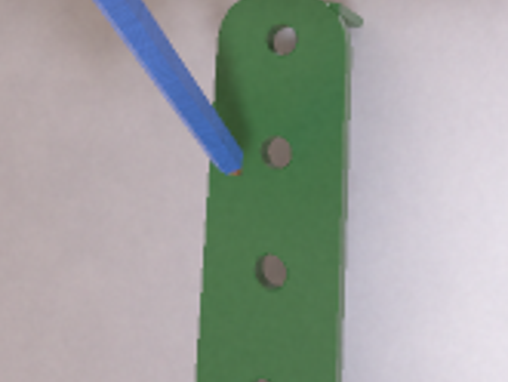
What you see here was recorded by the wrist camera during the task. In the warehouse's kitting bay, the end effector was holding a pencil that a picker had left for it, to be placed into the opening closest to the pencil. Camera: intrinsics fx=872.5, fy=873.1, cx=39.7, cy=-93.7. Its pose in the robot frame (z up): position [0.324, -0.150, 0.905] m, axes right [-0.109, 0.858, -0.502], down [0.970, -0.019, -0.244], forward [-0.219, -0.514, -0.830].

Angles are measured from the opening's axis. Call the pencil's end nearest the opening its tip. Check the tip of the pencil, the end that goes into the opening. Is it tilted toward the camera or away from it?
Away from it
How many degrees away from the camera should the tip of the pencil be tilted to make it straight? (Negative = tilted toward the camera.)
-4°
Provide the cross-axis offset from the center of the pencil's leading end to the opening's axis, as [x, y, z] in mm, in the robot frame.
[-6.2, 4.9, 0.0]
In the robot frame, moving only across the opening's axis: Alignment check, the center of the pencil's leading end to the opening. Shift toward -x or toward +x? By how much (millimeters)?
-x, 6.2 mm
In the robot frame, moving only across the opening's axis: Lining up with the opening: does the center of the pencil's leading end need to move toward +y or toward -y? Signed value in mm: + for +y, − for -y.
+4.9
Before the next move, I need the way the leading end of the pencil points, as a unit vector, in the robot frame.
[0.37, -0.01, -0.93]
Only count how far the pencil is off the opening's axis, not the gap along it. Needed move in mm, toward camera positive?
5.7 mm
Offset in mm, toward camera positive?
-5.7 mm
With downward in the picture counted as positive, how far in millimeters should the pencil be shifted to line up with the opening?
-5.5 mm
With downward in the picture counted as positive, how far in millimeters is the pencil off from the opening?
+5.5 mm
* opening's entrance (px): [275, 152]
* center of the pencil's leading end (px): [239, 174]
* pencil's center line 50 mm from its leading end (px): [178, 86]
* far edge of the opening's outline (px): [260, 152]
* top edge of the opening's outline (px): [274, 136]
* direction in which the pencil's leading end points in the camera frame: [0.42, 0.58, 0.70]
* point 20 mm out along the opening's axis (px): [252, 151]
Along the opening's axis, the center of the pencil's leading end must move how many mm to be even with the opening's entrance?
Hard to tell from this far: about 0 to 23 mm. A closer look would settle it.
